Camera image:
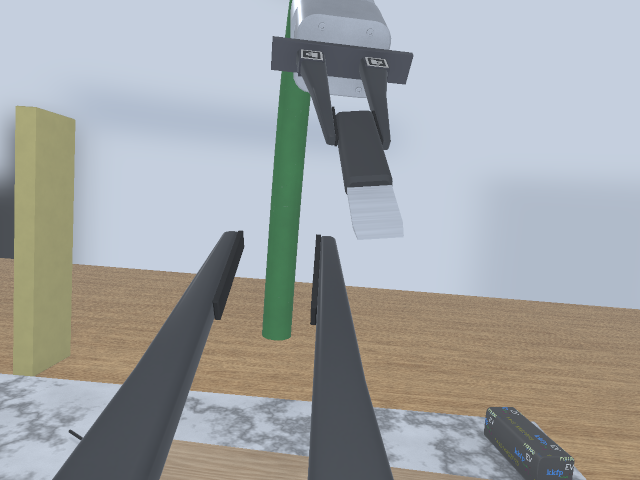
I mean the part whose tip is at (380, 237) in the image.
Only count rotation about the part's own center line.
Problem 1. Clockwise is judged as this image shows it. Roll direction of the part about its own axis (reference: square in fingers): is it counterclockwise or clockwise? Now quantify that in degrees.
counterclockwise, 10°

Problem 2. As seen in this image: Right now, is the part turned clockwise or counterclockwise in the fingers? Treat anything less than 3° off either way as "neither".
counterclockwise

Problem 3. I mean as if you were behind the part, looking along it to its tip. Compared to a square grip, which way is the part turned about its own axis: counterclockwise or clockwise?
clockwise
